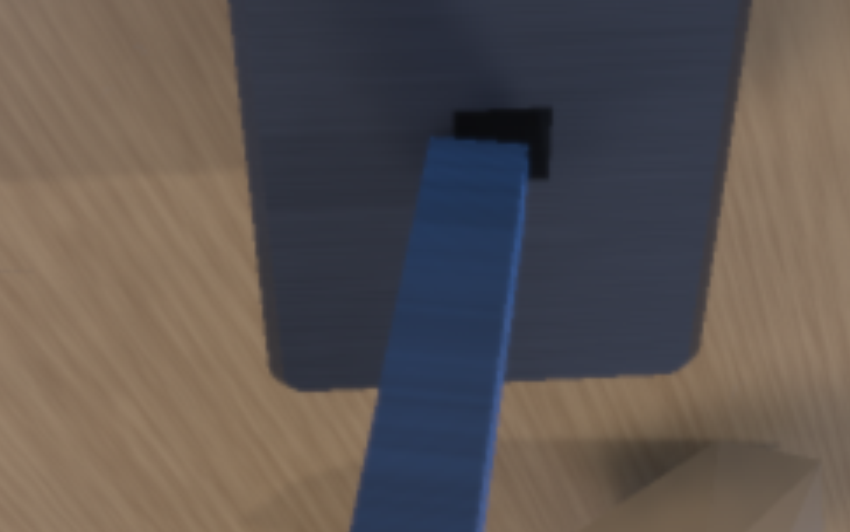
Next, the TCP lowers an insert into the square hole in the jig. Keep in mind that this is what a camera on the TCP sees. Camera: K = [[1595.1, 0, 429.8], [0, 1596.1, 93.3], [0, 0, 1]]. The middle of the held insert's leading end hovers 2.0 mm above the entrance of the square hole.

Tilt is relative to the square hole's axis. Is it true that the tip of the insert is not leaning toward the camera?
Yes
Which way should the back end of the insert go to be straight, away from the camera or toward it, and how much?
Away from the camera, 2 degrees.
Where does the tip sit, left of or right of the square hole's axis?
left
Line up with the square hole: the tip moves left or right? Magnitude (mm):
3 mm right
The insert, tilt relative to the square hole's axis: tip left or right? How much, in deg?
11° right
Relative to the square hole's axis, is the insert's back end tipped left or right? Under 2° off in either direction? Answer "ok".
left
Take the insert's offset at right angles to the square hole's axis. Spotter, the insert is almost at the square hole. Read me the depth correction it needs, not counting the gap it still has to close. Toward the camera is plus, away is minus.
+2 mm
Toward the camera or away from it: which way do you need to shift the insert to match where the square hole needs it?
Toward
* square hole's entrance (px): (501, 146)
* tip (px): (478, 175)
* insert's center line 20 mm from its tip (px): (454, 321)
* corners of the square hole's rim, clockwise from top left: (453, 110), (552, 106), (548, 180), (452, 184)
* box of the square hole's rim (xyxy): [452, 106, 552, 184]
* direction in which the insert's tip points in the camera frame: [0.13, -0.63, 0.77]
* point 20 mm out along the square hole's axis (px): (521, 290)
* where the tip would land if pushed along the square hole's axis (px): (476, 162)
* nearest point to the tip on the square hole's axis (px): (503, 159)
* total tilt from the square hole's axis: 11°
